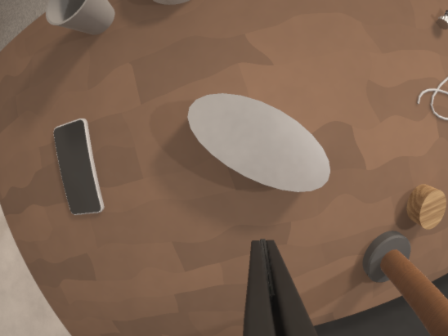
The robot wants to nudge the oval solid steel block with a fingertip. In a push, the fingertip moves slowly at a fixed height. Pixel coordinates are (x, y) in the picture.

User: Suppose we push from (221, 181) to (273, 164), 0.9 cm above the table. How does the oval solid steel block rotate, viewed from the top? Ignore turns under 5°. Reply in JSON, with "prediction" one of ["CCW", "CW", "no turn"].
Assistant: {"prediction": "CCW"}
